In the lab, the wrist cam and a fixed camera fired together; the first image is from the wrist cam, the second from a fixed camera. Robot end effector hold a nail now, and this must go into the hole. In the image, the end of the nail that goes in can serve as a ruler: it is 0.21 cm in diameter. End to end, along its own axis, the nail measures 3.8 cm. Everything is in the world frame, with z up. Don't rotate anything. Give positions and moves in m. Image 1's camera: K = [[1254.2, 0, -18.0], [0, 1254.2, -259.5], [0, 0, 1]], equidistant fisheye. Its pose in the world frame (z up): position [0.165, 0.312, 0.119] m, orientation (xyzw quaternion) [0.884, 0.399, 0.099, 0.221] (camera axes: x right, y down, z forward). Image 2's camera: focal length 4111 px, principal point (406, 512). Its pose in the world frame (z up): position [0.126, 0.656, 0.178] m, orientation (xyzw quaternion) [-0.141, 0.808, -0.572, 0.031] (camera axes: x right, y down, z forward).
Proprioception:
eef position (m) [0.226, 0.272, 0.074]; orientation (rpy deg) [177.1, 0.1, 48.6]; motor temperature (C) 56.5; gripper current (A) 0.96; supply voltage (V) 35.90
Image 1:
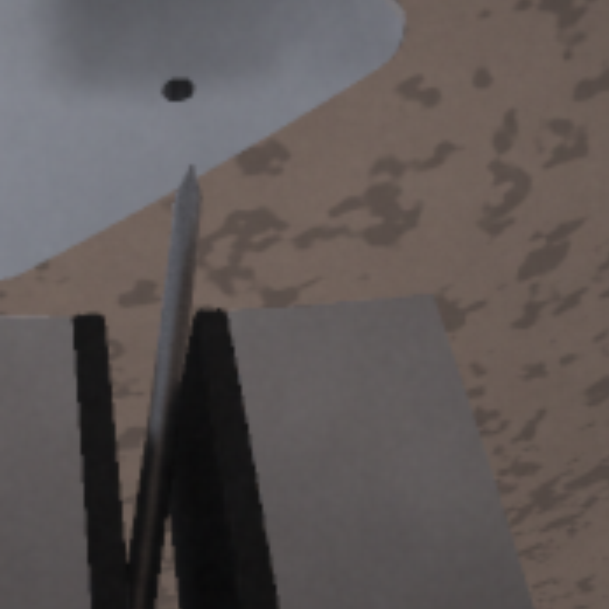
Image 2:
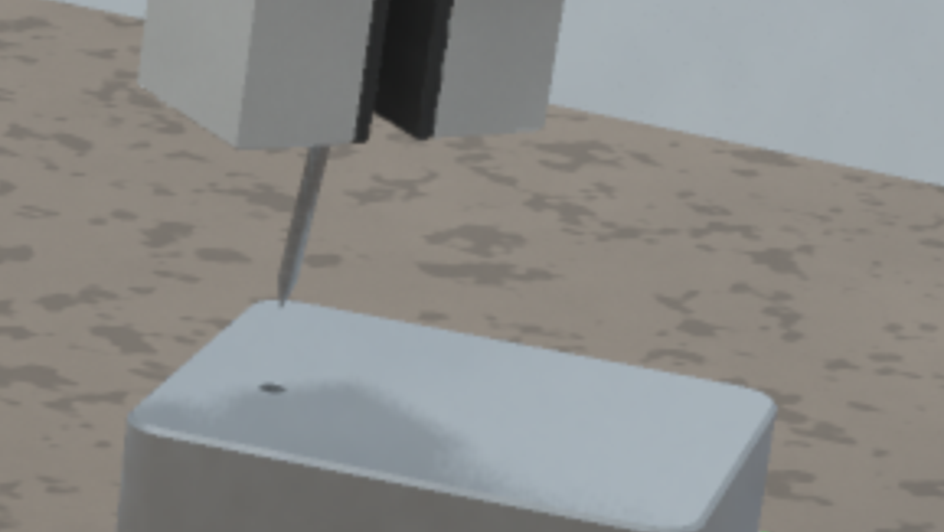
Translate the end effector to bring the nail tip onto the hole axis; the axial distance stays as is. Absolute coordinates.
[0.226, 0.272, 0.074]
